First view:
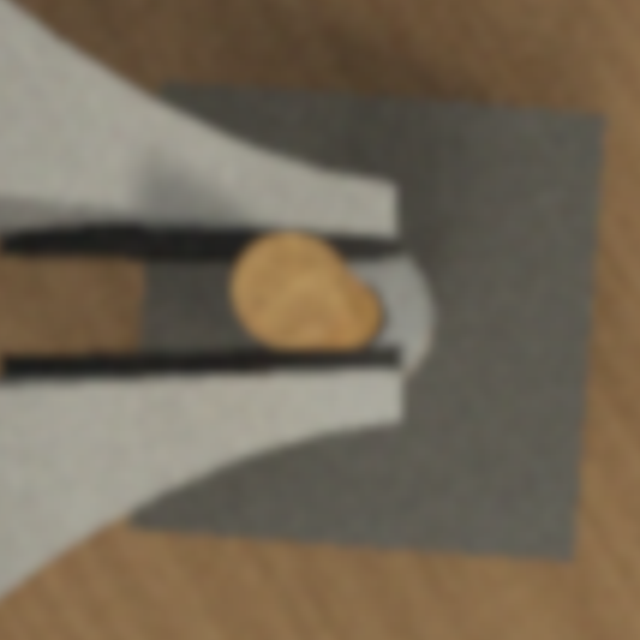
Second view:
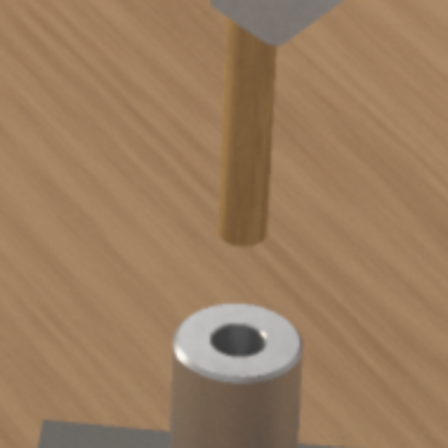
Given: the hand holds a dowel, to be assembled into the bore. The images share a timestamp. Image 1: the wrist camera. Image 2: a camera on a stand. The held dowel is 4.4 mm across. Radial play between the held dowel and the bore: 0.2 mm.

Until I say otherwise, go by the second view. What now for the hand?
It's lined up and straight, so guide it straight in.
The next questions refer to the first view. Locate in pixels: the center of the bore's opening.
(353, 316)
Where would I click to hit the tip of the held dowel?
(347, 313)
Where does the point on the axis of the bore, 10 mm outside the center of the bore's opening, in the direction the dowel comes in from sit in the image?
(347, 313)
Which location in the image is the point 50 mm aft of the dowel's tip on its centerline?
(295, 292)
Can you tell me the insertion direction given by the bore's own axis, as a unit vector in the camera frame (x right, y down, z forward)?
[-0.11, 0.01, 0.99]
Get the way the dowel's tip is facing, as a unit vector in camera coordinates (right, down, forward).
[-0.11, 0.01, 0.99]
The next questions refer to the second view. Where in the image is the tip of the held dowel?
(242, 232)
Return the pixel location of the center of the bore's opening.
(238, 340)
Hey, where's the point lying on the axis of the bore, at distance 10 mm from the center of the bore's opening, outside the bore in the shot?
(242, 249)
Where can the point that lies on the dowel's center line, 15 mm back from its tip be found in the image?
(249, 91)
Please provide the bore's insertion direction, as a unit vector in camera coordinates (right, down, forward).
[0.04, 0.83, 0.56]
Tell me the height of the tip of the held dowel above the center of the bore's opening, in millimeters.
11.9 mm
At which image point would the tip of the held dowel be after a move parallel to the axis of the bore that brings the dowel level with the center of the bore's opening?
(237, 339)
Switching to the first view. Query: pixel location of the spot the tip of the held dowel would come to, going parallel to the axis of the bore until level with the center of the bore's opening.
(354, 316)
